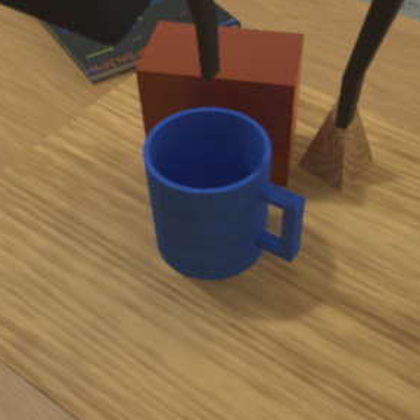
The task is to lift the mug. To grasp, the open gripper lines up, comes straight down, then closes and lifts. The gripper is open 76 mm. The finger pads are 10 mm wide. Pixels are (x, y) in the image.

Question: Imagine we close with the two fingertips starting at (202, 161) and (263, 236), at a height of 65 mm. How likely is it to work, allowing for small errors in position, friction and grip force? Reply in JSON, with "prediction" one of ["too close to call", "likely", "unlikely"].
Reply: {"prediction": "likely"}
